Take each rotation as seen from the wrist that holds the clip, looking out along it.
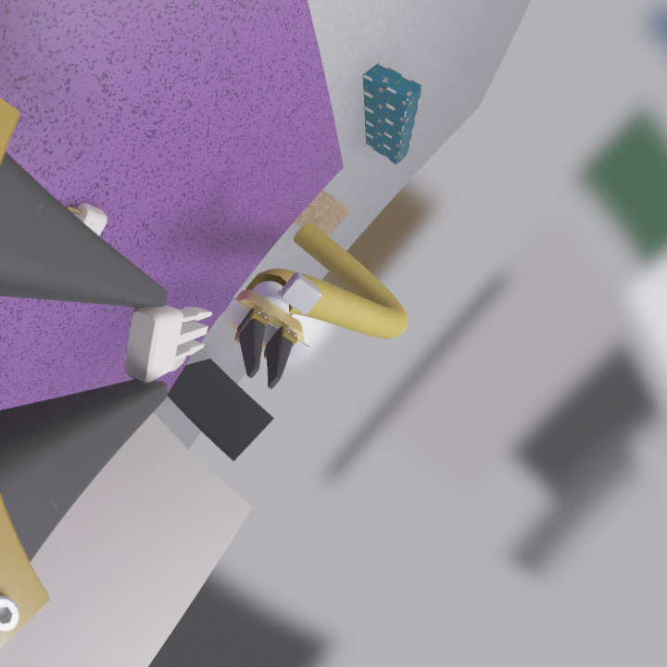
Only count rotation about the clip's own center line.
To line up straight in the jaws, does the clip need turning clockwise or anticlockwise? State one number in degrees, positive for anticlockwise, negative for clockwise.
+17
